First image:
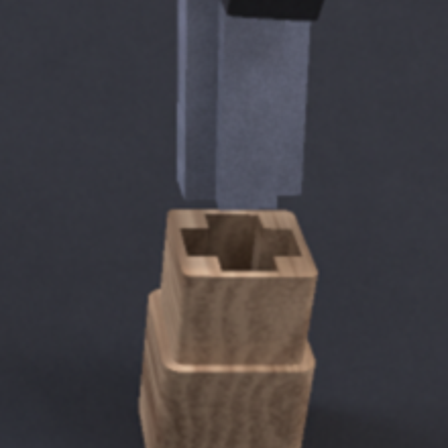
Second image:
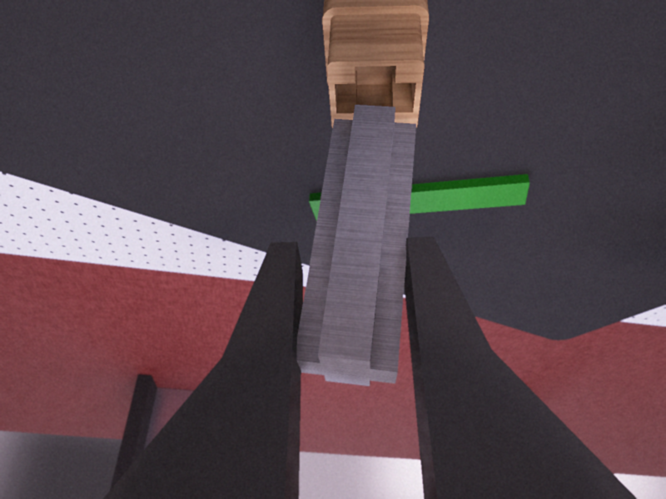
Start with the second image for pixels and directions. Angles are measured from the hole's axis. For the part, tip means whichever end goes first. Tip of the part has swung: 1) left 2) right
2

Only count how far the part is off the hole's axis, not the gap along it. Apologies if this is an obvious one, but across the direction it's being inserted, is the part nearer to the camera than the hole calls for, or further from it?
further

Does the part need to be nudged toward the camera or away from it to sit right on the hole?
Toward it

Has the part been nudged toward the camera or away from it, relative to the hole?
Away from it

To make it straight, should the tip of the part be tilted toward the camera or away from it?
The tip should be tilted 4° away from the camera.
